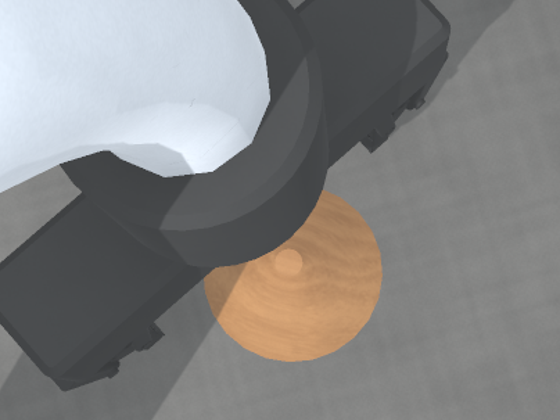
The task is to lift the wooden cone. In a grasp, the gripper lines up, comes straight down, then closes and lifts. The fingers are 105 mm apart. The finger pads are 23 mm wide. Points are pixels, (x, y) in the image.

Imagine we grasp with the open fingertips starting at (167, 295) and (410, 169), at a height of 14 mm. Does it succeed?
No.
